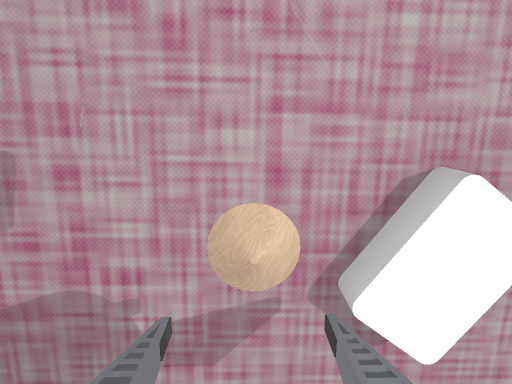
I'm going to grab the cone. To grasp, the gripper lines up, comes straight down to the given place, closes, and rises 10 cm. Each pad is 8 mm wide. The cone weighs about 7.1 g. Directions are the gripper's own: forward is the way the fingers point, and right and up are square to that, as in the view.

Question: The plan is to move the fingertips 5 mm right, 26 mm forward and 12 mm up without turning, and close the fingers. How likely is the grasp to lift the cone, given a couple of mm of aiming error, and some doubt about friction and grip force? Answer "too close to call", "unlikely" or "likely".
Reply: unlikely

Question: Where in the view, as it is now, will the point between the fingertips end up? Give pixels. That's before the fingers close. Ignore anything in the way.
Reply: [256, 274]

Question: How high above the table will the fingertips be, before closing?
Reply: 6 mm

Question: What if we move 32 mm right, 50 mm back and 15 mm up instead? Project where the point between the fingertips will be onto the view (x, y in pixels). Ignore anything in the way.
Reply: [349, 374]
